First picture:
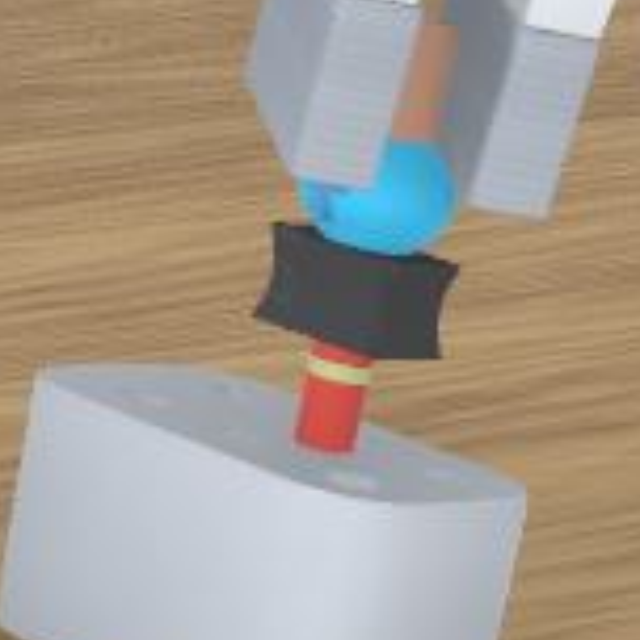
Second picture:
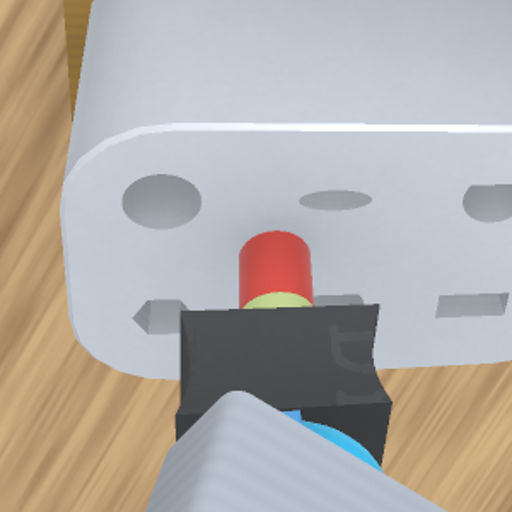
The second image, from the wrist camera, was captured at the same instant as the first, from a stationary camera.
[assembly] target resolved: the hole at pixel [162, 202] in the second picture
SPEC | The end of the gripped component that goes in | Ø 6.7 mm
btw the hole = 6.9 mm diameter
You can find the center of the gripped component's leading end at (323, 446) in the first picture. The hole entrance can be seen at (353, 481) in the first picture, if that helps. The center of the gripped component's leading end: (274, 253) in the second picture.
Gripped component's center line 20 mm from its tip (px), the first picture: (362, 263)
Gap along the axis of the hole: 1 mm
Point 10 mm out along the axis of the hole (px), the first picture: (373, 388)
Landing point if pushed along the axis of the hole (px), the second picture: (274, 249)

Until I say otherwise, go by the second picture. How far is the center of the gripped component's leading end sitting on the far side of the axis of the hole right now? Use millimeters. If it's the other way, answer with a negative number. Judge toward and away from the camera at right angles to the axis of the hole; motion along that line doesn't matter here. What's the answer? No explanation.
+7

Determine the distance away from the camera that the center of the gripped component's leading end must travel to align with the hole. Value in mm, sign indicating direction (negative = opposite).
-7
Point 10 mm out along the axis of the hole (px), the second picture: (157, 285)

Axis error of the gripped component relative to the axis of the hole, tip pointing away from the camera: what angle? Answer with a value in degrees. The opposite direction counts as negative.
-1

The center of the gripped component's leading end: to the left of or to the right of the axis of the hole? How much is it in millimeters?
10 mm right

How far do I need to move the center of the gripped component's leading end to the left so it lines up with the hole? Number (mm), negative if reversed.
+10
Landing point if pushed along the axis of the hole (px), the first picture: (322, 451)

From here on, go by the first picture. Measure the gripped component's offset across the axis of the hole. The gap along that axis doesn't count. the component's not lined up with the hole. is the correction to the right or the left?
to the right

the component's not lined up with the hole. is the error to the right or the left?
to the left
